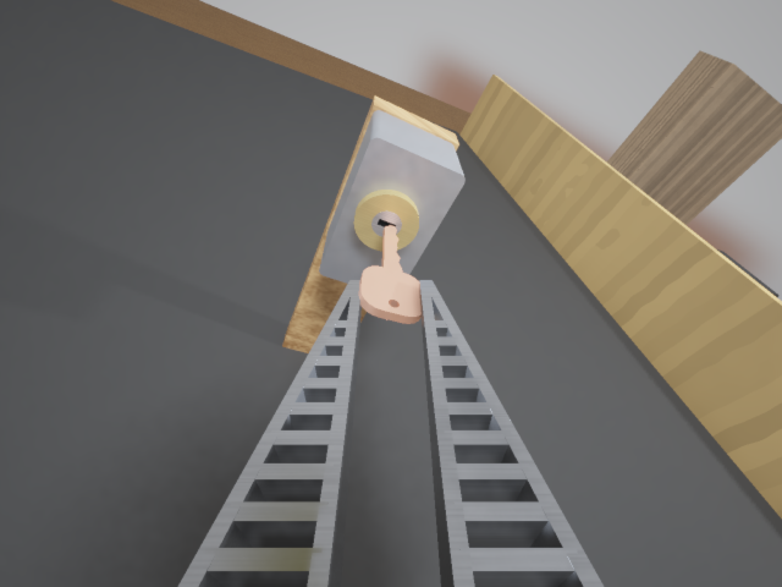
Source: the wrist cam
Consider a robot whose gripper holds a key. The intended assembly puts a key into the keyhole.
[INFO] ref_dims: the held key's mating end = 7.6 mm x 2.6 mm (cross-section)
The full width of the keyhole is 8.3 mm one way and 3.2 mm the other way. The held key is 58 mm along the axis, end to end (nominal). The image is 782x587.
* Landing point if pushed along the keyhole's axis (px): (391, 228)
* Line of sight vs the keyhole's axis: 31.3 deg

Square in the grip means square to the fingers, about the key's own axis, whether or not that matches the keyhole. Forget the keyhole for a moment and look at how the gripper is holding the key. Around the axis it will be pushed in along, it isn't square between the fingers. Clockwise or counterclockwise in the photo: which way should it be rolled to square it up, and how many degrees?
counterclockwise, 19.0 degrees

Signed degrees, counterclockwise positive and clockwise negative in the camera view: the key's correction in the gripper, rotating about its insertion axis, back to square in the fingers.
19.0°

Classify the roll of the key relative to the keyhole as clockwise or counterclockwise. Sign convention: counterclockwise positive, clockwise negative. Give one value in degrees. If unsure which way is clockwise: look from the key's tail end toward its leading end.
+4.7

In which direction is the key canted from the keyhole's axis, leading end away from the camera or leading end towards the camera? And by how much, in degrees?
Away, 1.3 deg

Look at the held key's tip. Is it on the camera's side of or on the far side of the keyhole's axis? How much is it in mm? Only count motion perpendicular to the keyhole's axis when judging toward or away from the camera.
Far side, 1.8 mm

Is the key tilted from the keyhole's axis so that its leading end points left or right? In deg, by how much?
Right, 0.3 deg
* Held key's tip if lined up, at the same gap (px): (386, 224)
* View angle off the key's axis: 30.5 deg
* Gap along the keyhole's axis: 0.2 mm
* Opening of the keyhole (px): (386, 224)
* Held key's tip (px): (391, 228)
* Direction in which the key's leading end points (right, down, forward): [0.00, -0.65, 0.76]
